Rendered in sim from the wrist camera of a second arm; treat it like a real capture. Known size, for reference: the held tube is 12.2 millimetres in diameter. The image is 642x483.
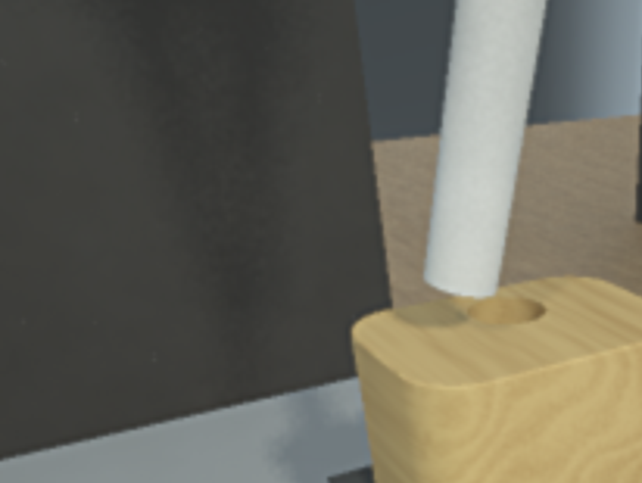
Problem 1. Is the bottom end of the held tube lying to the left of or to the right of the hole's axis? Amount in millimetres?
8 mm left
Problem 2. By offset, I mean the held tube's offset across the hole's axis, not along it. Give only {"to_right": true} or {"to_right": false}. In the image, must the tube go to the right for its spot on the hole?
{"to_right": true}
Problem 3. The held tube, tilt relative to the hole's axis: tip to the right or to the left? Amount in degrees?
13° left
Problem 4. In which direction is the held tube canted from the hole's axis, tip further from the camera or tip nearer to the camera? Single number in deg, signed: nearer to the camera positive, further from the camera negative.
1
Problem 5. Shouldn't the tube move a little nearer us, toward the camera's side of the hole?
No
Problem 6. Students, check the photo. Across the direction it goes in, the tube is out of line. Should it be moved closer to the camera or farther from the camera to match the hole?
Farther
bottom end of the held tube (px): x=460, y=283
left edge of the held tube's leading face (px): x=424, y=276
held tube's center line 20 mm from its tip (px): x=479, y=152
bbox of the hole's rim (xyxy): [467, 297, 546, 324]
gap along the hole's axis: 10 mm
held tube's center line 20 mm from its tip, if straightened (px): x=450, y=150
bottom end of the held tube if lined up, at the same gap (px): x=504, y=254
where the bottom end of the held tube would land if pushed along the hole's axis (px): x=464, y=343
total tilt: 13°
